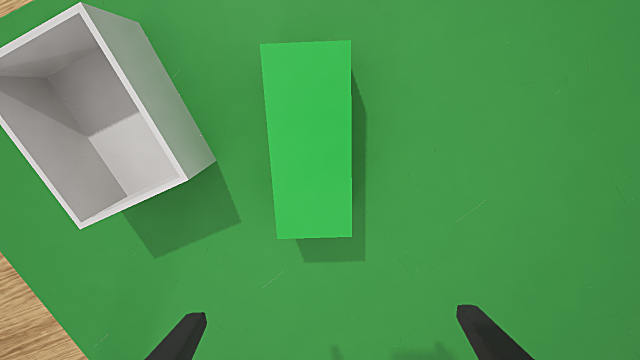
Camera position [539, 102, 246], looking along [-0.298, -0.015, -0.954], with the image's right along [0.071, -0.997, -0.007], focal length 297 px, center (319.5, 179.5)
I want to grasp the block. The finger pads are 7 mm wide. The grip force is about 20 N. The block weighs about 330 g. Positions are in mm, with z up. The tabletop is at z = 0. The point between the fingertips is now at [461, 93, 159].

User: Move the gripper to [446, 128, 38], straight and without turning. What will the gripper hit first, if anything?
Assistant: The block
